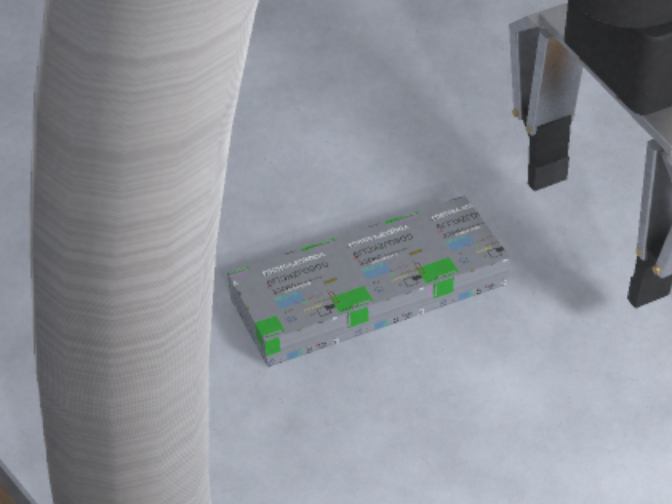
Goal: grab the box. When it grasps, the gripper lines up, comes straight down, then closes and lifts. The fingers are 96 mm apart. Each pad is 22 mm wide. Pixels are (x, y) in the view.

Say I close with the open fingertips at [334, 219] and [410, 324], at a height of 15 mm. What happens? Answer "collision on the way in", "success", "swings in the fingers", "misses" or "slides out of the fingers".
success
